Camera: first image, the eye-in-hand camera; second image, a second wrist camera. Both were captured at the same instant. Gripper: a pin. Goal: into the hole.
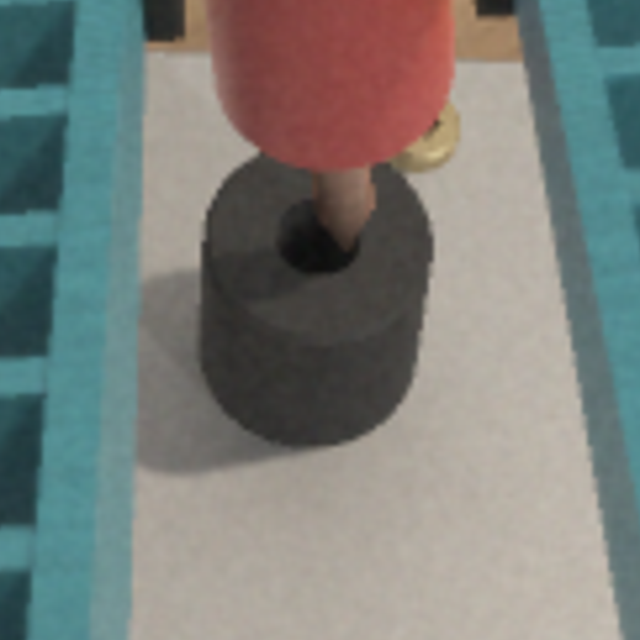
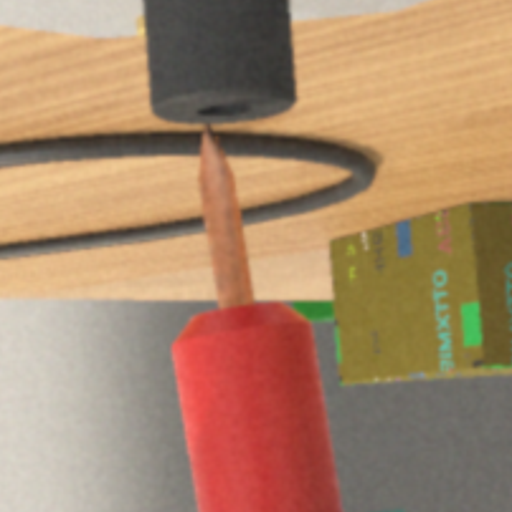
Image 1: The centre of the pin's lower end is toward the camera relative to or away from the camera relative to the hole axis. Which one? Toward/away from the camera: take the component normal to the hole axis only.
toward

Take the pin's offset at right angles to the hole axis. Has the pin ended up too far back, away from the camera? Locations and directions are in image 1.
No

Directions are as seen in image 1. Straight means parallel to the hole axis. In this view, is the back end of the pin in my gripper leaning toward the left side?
Yes

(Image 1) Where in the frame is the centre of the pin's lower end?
(346, 247)

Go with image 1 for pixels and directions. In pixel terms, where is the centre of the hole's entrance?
(318, 236)

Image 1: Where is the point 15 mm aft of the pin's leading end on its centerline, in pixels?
(335, 92)

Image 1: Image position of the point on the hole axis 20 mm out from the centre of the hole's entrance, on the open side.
(339, 20)

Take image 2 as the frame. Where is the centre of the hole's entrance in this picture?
(224, 110)

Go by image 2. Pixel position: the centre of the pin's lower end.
(207, 124)

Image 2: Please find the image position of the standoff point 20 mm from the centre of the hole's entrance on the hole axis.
(242, 353)

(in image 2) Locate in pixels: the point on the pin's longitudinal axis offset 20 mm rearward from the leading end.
(247, 366)

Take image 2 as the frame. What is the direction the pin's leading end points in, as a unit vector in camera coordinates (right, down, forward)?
[-0.16, -0.99, 0.05]

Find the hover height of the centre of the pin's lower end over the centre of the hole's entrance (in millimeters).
1

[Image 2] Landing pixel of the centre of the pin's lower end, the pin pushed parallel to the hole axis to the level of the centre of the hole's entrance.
(206, 109)

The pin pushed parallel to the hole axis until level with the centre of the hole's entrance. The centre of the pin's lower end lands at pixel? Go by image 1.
(345, 259)

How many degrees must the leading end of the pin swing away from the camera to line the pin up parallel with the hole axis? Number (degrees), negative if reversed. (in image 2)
-1

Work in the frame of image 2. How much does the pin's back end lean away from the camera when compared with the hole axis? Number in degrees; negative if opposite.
-1
